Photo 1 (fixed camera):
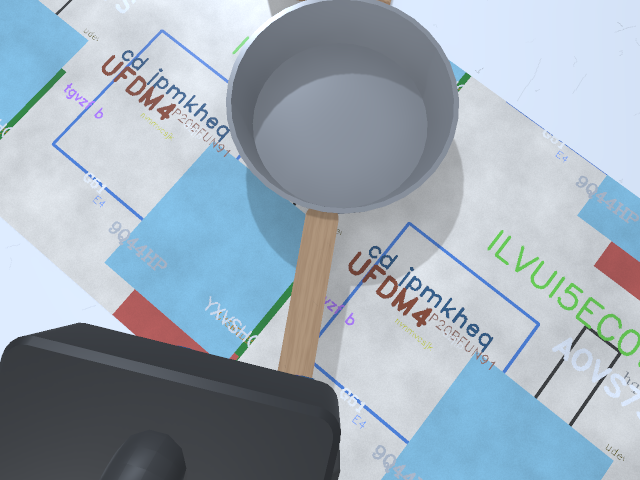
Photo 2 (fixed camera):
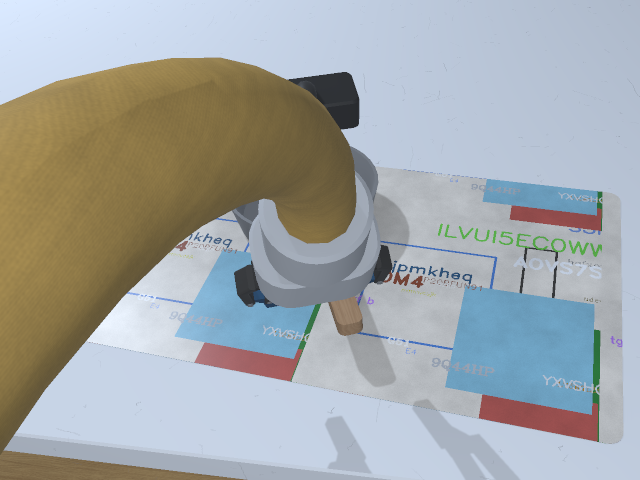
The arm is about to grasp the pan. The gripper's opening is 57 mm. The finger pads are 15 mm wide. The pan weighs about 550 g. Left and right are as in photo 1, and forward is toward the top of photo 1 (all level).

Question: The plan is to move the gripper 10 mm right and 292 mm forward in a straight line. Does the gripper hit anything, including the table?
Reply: No
